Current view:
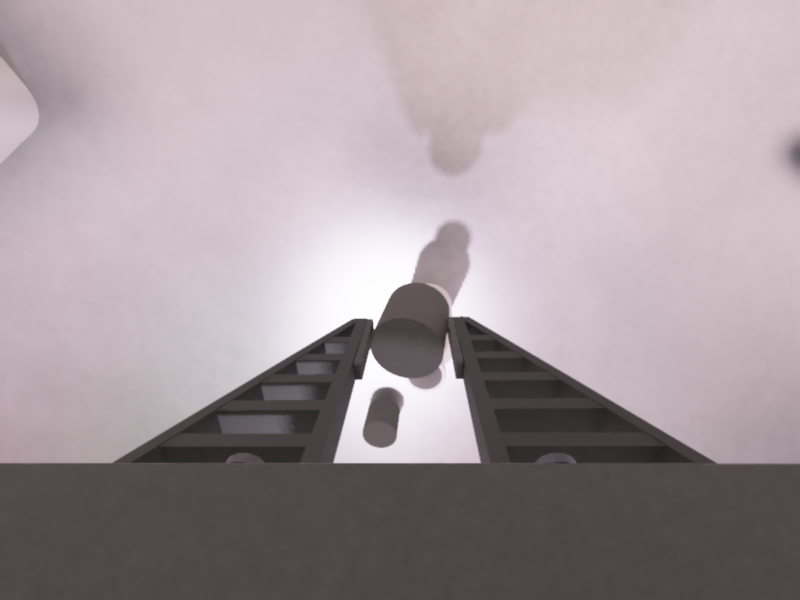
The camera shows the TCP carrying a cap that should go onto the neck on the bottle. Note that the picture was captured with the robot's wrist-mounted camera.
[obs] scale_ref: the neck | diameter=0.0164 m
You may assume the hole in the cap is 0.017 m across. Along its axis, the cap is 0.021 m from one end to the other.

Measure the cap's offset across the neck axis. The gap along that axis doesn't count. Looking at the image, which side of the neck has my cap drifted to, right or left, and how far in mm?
Left, 4.0 mm
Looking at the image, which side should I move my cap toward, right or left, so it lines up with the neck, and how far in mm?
Right, 4.0 mm
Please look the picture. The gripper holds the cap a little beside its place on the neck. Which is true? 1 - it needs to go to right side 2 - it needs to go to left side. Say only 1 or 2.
1
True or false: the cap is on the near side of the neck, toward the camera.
True
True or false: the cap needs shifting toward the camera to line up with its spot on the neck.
False
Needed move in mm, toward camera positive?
-31.9 mm
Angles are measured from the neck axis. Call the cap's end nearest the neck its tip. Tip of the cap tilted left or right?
Right
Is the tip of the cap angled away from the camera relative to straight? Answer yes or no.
no
